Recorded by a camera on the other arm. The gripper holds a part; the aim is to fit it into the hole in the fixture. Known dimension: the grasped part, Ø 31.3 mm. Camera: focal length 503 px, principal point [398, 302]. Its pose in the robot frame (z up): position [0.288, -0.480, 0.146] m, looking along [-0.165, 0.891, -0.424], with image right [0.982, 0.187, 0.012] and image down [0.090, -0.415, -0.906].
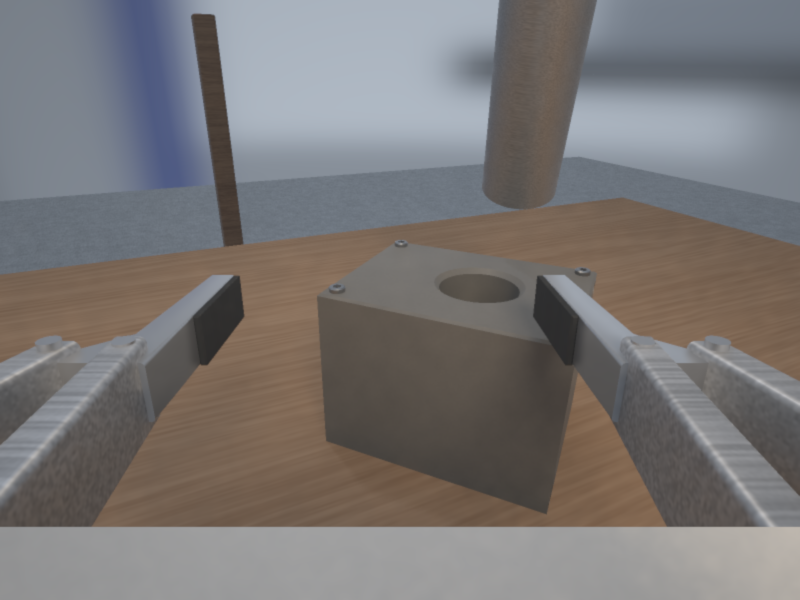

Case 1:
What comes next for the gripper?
Swing the part's top 22° away from the viewer, pivoting on its tip. Shift the part 11.8 mm to the left and 40.5 mm toward the viewer. Then guide it straight in.
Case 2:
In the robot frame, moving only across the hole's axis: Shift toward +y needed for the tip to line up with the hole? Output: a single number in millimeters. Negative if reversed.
-40.2
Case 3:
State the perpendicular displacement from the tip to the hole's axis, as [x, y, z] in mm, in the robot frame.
[-12.6, -40.2, 0.0]
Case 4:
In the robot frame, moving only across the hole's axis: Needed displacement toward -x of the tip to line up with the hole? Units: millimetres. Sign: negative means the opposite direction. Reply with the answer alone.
12.6
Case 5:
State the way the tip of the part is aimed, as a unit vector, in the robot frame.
[-0.02, 0.37, -0.93]
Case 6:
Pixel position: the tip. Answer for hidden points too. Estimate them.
[518, 187]
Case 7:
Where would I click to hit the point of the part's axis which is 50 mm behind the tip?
[536, 69]
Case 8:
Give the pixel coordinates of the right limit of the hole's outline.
[520, 287]
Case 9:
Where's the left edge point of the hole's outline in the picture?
[439, 280]
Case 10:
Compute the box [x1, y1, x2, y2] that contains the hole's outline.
[439, 269, 520, 300]
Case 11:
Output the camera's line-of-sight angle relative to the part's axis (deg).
57°
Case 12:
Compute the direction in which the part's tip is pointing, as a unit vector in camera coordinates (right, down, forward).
[0.04, 0.69, 0.73]
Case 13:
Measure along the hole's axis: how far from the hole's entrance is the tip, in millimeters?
29.8 mm
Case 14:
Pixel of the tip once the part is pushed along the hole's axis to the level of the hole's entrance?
[511, 252]
